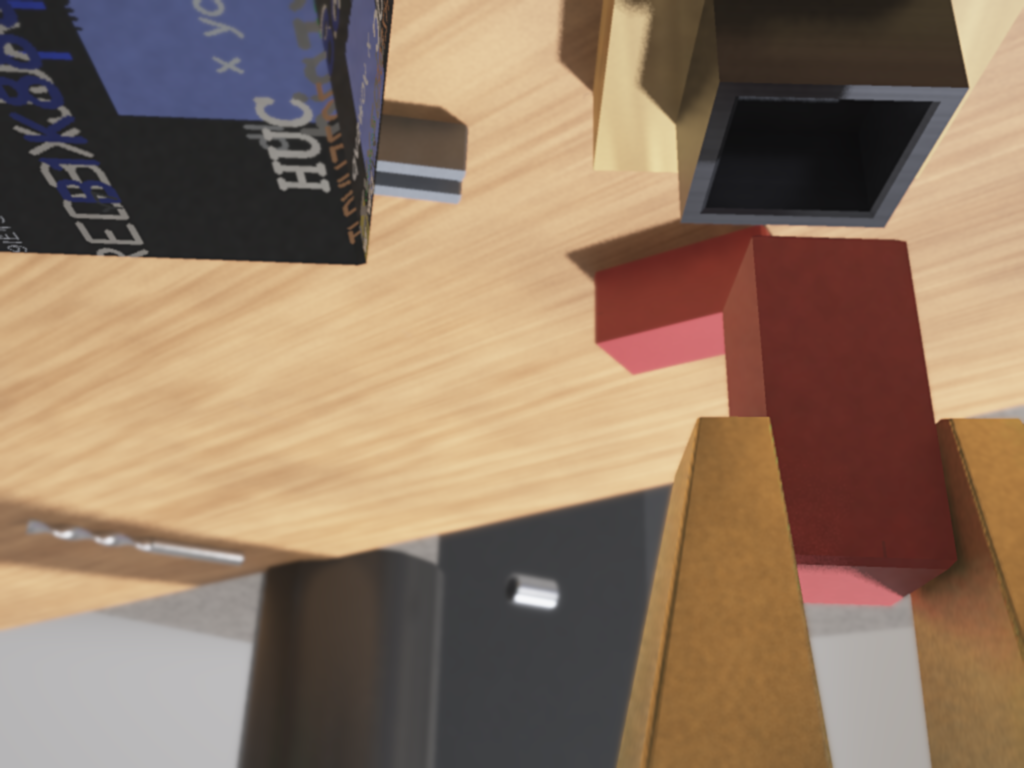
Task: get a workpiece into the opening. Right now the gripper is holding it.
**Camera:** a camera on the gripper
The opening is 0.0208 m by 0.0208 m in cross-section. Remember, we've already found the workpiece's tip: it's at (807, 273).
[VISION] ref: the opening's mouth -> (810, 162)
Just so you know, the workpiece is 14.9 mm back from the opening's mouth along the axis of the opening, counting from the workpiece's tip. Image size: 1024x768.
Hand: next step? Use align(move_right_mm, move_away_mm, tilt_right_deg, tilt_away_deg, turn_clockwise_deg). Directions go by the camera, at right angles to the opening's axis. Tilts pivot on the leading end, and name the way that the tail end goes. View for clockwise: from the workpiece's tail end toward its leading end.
align(1.6, 0.1, 0, 0, 0)
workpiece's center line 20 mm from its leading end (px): (825, 441)
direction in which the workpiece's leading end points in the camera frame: [0.03, -0.90, 0.42]
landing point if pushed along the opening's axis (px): (795, 164)
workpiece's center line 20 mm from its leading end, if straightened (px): (826, 441)
